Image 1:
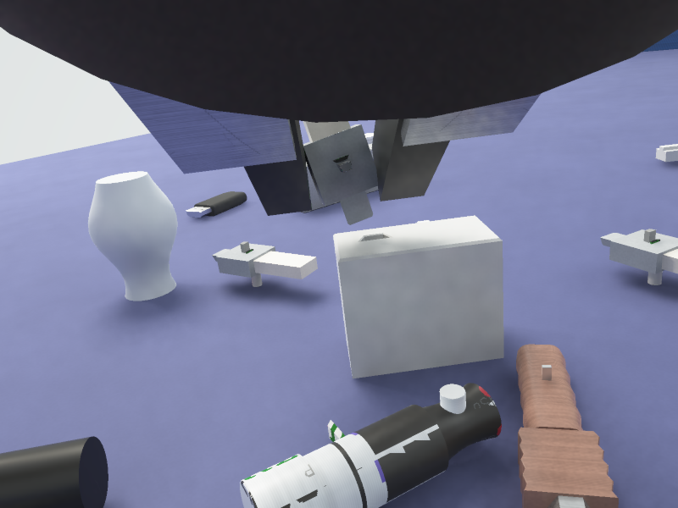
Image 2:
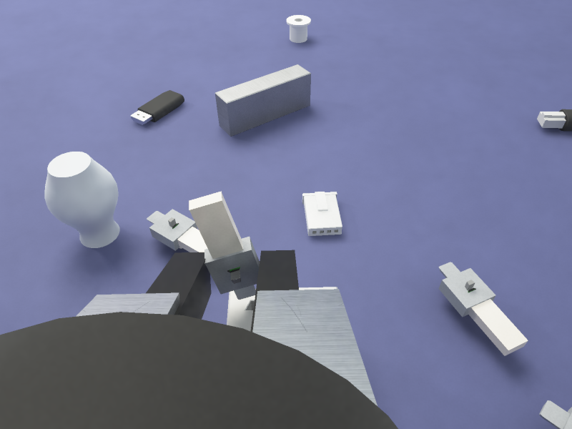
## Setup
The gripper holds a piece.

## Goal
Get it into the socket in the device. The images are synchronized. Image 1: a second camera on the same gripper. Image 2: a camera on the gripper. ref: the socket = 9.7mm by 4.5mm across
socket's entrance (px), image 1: (374, 236)
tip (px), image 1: (359, 220)
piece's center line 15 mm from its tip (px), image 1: (343, 173)
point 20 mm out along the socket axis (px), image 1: (368, 171)
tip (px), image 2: (247, 294)
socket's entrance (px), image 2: (257, 304)
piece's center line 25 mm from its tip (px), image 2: (228, 252)
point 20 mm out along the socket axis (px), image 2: (254, 275)
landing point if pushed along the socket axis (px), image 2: (248, 301)
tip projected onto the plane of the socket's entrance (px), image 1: (361, 236)
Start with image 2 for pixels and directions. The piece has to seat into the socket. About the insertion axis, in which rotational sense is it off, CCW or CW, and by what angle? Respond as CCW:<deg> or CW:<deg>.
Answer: CCW:9
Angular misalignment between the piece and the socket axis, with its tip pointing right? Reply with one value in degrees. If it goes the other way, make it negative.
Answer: +12
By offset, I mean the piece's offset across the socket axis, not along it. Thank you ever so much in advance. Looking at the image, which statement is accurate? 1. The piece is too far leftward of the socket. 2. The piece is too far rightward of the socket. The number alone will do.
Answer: 1
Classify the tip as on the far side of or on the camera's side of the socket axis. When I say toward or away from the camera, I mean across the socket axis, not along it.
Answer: far side
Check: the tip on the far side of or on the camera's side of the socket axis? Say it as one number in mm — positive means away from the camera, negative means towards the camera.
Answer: +2
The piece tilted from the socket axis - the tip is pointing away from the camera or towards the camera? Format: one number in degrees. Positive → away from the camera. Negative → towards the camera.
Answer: -6
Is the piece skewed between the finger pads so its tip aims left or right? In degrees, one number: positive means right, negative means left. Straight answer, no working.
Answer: +13
